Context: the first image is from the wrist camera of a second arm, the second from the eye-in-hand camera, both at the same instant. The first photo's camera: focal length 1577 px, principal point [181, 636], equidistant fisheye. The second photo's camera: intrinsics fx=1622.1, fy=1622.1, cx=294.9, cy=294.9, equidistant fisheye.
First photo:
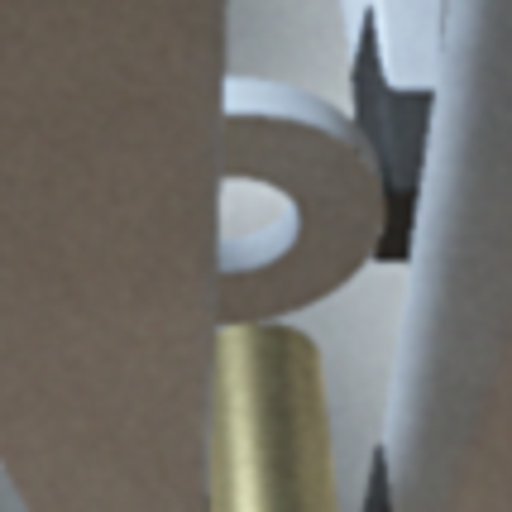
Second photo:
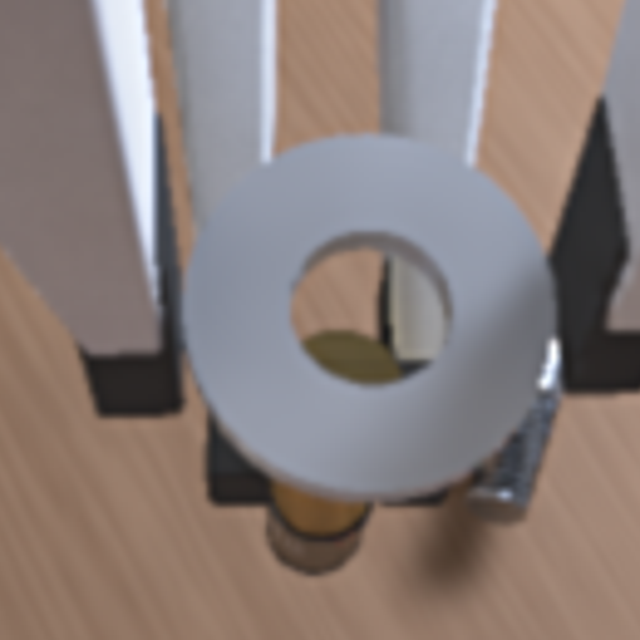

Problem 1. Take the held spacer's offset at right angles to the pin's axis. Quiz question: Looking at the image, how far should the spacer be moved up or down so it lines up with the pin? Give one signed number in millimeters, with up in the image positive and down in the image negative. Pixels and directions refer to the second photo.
-2.2 mm

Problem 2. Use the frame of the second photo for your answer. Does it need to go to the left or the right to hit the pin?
left

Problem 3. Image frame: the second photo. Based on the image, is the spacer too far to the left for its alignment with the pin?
No

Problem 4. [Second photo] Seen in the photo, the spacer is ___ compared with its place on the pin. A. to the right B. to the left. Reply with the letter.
A
